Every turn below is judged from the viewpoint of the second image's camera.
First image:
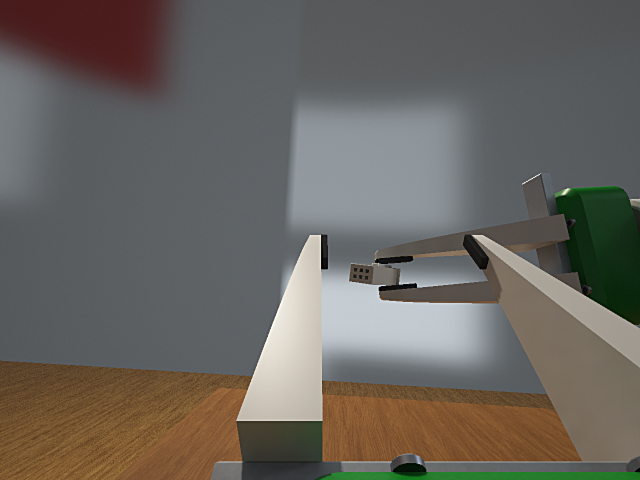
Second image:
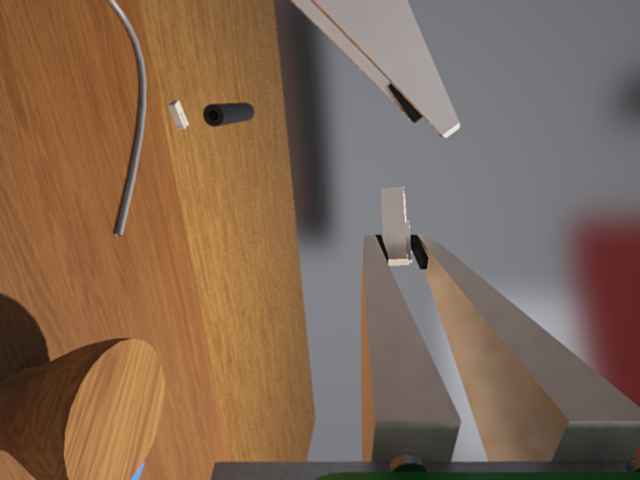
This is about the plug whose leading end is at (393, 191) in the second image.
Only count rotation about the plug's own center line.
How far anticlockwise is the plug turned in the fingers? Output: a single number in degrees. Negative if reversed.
+15
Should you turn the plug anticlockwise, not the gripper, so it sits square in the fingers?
no
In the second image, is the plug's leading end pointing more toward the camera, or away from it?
away
